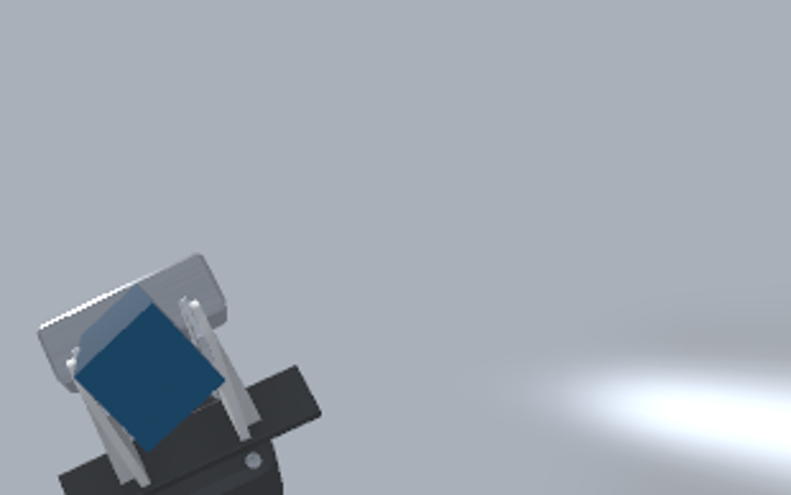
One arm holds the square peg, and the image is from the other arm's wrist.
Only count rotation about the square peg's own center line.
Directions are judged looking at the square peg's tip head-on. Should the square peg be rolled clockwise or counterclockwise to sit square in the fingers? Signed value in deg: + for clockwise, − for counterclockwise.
+18.1

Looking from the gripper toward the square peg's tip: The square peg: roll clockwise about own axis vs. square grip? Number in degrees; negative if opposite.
+18.1

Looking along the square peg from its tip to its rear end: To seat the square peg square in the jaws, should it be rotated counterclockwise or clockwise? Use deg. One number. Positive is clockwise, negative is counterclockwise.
+18.1

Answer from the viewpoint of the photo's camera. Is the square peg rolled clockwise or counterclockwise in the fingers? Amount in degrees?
18.1° counterclockwise
